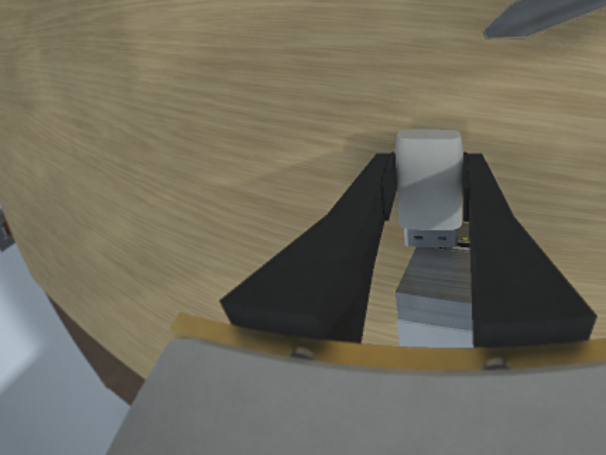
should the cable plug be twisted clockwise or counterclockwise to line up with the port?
clockwise
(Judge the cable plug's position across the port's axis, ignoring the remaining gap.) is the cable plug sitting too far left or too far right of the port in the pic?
too far left
